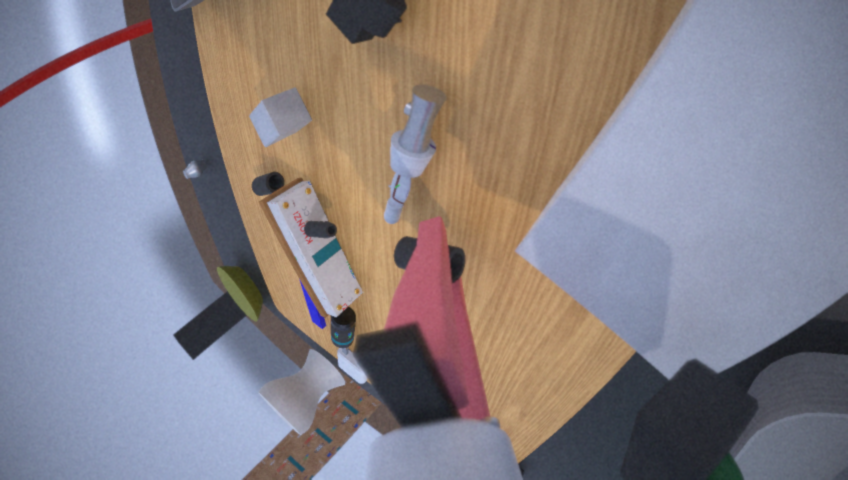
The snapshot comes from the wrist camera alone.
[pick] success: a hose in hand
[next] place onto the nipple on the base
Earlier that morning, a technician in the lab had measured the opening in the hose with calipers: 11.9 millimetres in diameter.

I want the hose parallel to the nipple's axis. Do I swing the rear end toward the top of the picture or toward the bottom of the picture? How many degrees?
Up, 6 degrees
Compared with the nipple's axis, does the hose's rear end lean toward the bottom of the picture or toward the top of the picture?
Down
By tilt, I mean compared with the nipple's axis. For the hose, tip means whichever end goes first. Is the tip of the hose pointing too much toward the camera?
Yes
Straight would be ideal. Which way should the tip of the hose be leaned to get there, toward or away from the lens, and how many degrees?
Away from the lens, 5°
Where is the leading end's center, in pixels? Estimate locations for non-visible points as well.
[404, 252]
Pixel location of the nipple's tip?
[331, 230]
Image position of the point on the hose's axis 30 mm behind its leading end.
[454, 264]
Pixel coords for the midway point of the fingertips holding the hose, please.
[441, 251]
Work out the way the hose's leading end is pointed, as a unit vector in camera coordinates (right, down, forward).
[-0.79, -0.17, 0.59]
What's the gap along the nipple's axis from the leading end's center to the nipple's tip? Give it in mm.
65.1 mm
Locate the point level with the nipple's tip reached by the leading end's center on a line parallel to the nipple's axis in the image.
[331, 244]
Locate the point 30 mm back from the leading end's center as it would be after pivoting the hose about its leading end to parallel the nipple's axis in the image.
[452, 257]
